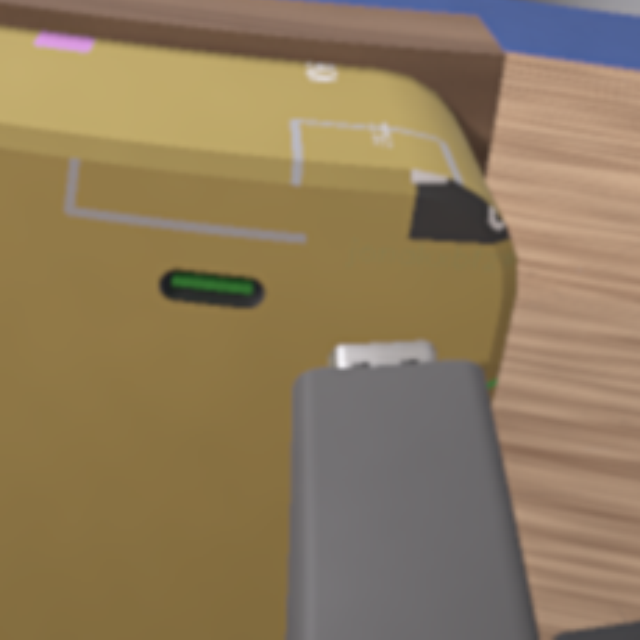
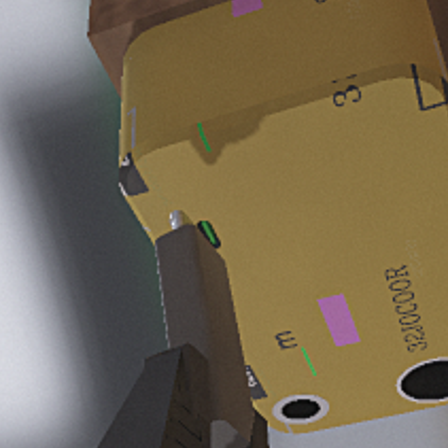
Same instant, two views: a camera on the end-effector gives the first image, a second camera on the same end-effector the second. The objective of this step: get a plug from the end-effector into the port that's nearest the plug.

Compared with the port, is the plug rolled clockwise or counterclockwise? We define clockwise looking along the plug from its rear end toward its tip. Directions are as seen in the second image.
Counterclockwise

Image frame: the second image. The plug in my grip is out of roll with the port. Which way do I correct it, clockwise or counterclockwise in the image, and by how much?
Clockwise, by 9°.

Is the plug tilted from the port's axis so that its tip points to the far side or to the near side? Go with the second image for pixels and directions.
Far side

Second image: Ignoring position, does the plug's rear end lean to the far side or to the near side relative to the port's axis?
Near side

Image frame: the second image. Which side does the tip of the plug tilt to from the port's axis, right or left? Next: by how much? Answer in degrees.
Left, 6°

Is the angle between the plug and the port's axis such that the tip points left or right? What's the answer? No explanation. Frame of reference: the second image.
Left
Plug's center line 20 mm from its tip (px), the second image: (199, 306)
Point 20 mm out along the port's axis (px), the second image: (211, 314)
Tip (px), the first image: (382, 355)
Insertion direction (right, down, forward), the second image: [-0.03, -0.82, 0.57]
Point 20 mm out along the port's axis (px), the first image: (199, 404)
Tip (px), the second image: (186, 223)

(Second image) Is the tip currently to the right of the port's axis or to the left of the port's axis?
Left

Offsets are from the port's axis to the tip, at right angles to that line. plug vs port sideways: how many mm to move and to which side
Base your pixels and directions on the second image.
4.2 mm, right

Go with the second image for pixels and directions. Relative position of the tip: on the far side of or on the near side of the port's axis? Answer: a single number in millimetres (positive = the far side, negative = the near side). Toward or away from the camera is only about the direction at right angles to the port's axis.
-12.9

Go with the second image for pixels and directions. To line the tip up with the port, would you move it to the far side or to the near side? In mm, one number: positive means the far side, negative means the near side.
12.9
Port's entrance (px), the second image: (208, 235)
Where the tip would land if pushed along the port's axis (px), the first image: (373, 307)
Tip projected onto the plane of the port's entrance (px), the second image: (185, 188)
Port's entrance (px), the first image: (211, 289)

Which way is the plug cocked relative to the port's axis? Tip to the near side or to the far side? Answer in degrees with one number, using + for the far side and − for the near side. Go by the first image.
-6

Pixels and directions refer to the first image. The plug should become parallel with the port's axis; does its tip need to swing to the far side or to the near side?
Far side
